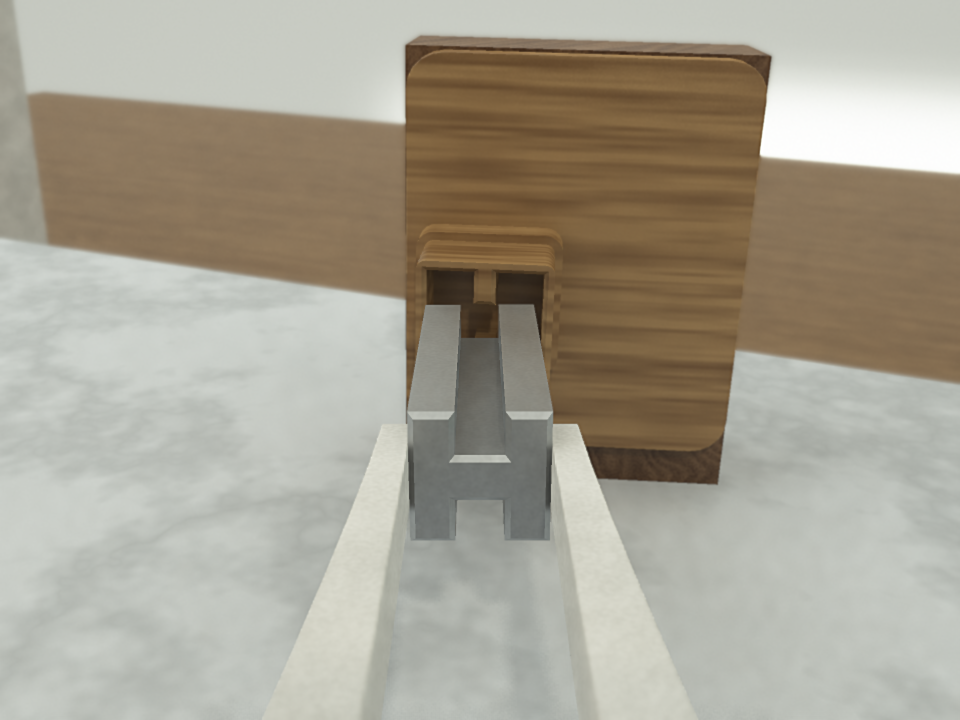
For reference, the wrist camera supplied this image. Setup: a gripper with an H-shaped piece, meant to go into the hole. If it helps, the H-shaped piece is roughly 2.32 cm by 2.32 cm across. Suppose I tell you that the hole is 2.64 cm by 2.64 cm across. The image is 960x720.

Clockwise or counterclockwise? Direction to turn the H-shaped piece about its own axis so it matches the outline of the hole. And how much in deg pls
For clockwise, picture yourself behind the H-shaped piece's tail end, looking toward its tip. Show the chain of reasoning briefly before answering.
Across its tip, its midline runs from (431, 354) to (528, 354)
Matched to the hole, that would run from (431, 353) to (528, 355)
So it's rolled about 1° counterclockwise
So: Clockwise, 1°

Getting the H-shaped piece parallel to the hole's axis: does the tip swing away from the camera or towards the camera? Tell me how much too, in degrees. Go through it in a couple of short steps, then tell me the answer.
Tip at (479, 354)
50 mm back along its center line: (479, 450)
If it were straight, that would be at (461, 460)
The difference has a component of 12.8 px towards the camera
At about 5.15 px/mm, that's 12.8 / 5.15 = 2.5 mm
Its tail end leans asin(2.5 / 50) = 3° that way, so its tip points away from the camera
So: Towards, 3°

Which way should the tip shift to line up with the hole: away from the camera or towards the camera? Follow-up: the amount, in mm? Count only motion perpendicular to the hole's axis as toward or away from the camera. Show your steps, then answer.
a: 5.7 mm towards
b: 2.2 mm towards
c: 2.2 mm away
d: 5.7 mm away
Tip at (479, 354), hole at (483, 329)
Gap along the axis ≈ 9.9 mm
Pushed straight in, it lands at (482, 338)
Its miss has a component of 9.2 px away from the camera
Scale that way ≈ 4.11 px/mm
Offset = 9.2 / 4.11 = 2.2 mm
So: b

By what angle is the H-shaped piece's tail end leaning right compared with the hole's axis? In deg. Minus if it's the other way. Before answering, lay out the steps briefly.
Tip at (479, 354)
50 mm back along its center line: (479, 450)
If it were straight, that would be at (461, 460)
The difference has a component of 16.2 px right
At about 5.79 px/mm, that's 16.2 / 5.79 = 2.8 mm
Its tail end leans asin(2.8 / 50) = 3° that way, so its tip points left
So: 3
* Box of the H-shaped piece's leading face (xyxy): [430, 307, 528, 399]
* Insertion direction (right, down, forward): [0.06, -0.37, 0.93]
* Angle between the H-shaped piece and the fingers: 0°
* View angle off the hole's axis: 20°
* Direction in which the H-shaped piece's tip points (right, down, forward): [0.00, -0.34, 0.94]
